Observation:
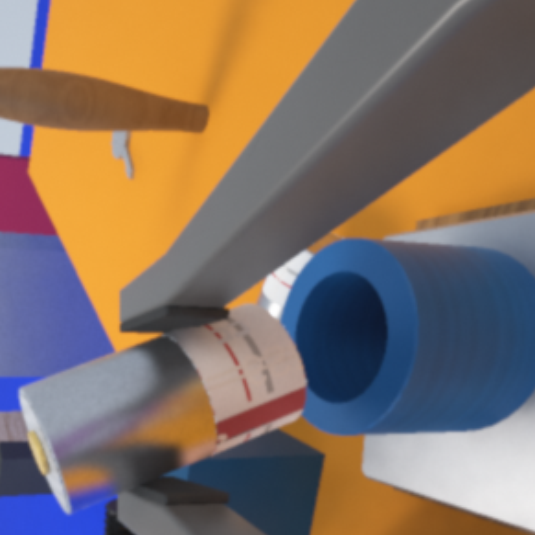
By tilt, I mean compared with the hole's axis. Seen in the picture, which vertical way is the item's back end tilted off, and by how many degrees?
Down, 20°

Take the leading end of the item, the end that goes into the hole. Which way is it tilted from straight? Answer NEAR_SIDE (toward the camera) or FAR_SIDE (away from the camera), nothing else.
NEAR_SIDE

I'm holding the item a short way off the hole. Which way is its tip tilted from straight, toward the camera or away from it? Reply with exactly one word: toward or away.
toward

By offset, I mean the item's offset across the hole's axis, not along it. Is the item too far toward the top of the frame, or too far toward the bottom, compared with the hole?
Too far toward the bottom

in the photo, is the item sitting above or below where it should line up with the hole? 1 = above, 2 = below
2

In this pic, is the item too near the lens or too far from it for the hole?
Too far

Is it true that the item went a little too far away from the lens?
Yes
